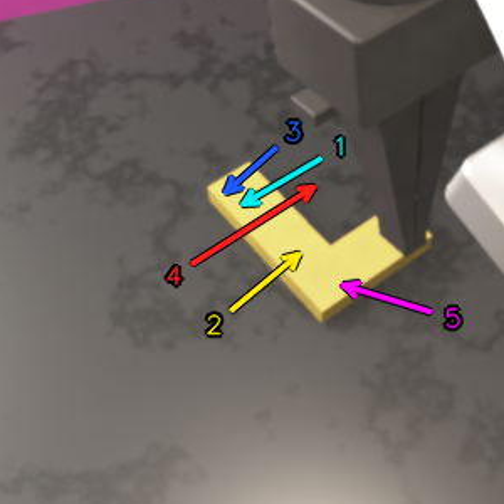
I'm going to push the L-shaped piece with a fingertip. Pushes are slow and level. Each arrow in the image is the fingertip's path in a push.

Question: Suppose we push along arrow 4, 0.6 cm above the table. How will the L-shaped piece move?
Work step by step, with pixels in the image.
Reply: The push goes from [193, 263] to [313, 187].
In the image, it goes mostly right.
The center of mass is at [314, 241].
The push's line passes above the center of mass.
Pushing right, above the center of mass, turns it clockwise.
Answer: It slides, and turns clockwise by about 45° (seen from above).
